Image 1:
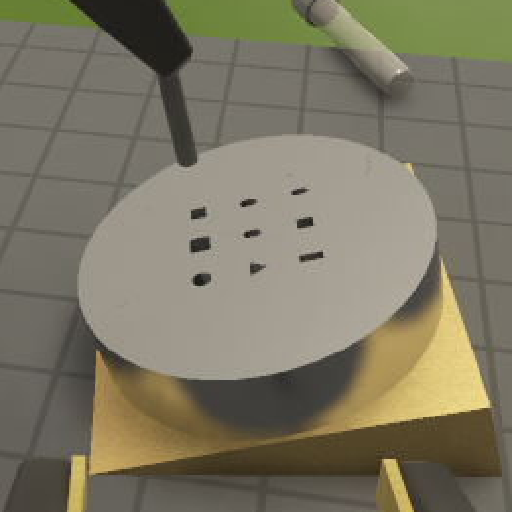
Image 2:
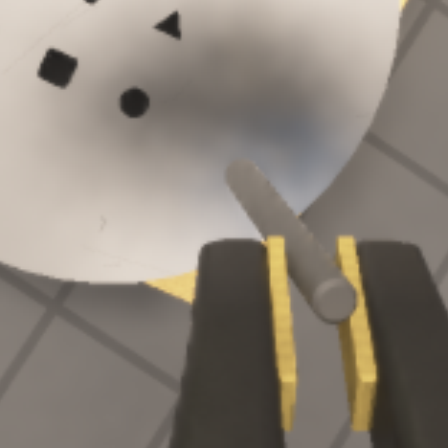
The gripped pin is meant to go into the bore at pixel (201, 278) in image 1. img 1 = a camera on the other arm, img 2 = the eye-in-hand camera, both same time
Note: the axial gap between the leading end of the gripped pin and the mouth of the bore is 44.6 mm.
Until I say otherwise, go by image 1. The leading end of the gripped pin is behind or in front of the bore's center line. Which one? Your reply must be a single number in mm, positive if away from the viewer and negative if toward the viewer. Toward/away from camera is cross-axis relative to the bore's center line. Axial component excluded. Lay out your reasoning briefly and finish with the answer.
Image 1: tip at (188, 161), bore at (201, 278)
Image 2: tip at (241, 174), bore at (134, 102)
Let g be the gap along the axis, d the offset away from image 1's camera, and s the offset to the right in image 1
s ≈ 5.2 mm
In image 1 it looks 24.5 mm out along the axis: 0.76 g + 0.65 d - 0.01 s = 24.5
In image 2 it looks 14.8 mm across the axis (right is positive): -0.99 d + 0.11 s = 14.8
Solving: g = 44.6 mm, d = -14.4 mm
Final answer: -14.4

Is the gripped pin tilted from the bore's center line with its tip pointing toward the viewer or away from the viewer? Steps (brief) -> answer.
Tip at (188, 161)
20 mm back along its center line: (171, 88)
If it were straight, that would be at (163, 81)
The difference has a component of 7.6 px toward the viewer
At about 2.52 px/mm, that's 7.6 / 2.52 = 3.0 mm
Its rear end leans asin(3.0 / 20) = 9° that way, so its tip points away from the viewer
Final answer: away

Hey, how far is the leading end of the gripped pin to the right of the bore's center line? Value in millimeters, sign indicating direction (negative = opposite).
+5.2

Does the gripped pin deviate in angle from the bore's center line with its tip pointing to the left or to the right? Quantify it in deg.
left, 3°

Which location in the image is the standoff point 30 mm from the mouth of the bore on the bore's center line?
(171, 185)

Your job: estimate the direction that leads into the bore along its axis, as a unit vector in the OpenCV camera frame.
[0.26, 0.73, 0.64]

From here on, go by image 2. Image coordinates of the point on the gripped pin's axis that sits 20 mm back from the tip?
(278, 224)

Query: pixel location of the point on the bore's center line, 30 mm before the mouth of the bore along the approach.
(126, 152)

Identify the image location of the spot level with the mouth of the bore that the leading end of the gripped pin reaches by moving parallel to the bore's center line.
(228, 96)

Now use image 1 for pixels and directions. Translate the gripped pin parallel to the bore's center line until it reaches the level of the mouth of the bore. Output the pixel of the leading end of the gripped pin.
(233, 309)

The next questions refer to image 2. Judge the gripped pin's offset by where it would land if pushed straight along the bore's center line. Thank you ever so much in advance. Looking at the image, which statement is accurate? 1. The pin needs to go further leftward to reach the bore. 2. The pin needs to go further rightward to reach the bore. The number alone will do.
1

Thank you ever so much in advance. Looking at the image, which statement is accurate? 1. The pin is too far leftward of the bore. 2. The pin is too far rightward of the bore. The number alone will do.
2
